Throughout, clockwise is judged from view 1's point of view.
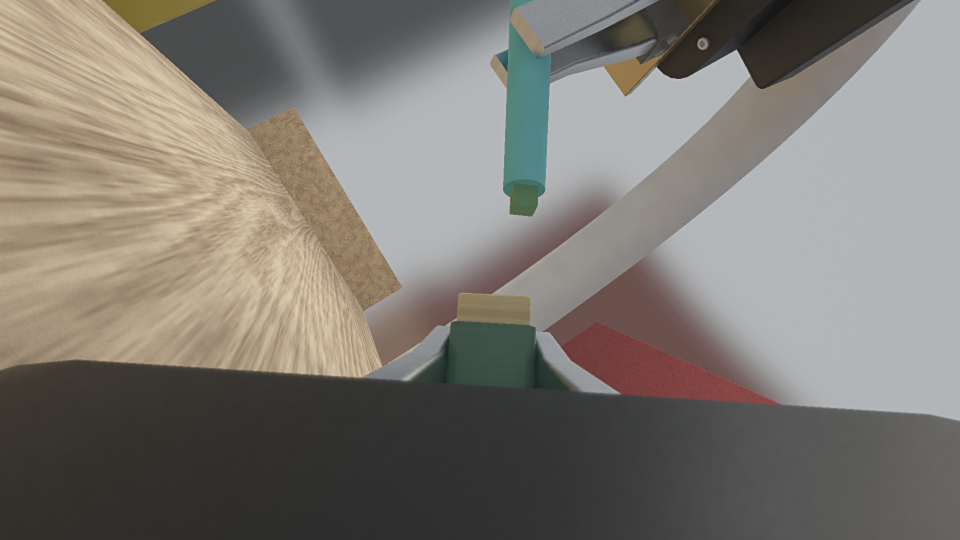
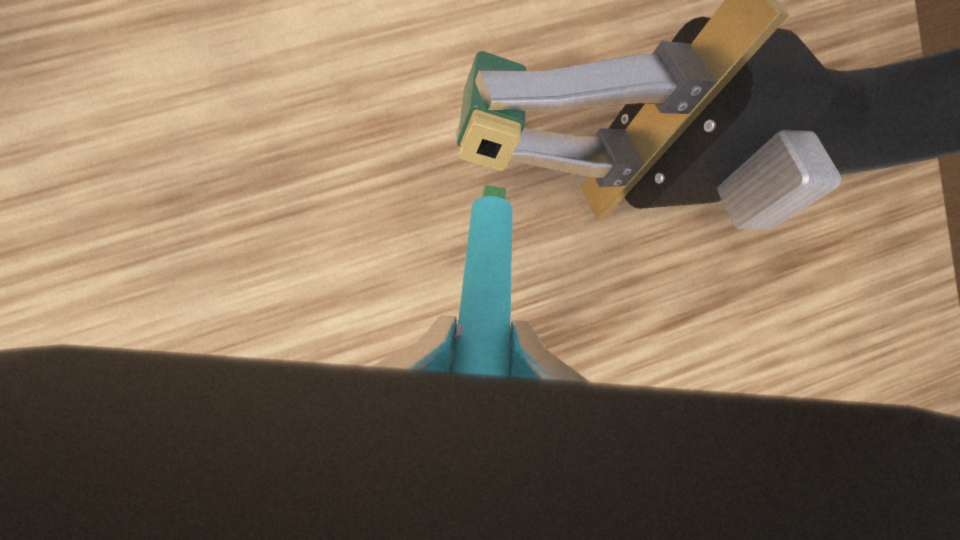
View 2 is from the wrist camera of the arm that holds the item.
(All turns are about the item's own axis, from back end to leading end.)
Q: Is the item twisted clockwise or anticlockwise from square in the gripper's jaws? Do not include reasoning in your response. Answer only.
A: anticlockwise

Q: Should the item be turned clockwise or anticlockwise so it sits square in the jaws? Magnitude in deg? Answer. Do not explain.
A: clockwise, 10°
